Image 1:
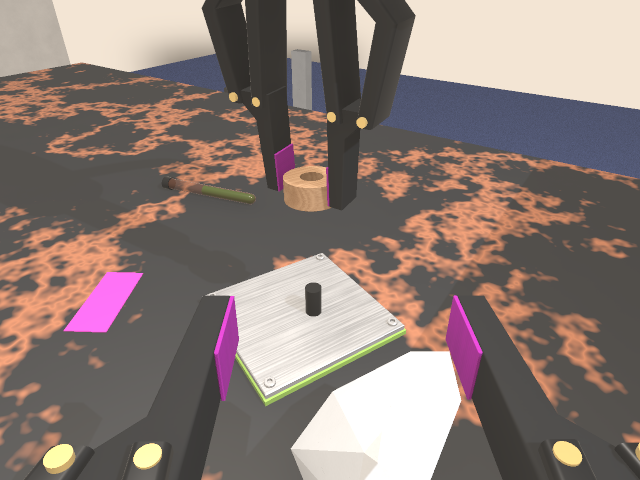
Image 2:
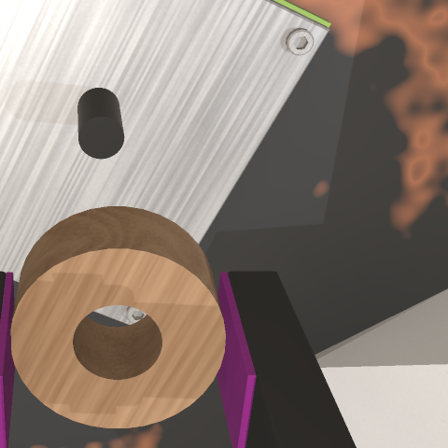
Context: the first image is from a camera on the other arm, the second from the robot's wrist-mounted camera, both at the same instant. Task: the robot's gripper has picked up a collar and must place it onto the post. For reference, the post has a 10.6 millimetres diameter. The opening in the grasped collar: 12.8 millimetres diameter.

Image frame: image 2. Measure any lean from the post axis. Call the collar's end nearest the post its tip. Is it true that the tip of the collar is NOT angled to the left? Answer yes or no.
yes
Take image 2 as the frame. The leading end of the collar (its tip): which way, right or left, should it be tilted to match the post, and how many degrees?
Left, 2°
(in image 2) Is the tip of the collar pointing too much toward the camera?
No
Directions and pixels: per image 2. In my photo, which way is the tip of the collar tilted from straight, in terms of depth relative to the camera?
Away from the camera
